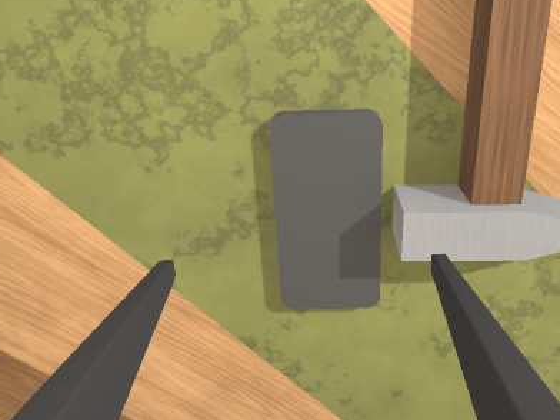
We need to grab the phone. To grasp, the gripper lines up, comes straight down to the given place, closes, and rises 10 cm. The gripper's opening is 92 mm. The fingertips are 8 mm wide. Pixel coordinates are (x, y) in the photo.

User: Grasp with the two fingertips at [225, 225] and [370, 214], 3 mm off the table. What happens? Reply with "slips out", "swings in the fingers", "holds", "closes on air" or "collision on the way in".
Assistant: collision on the way in
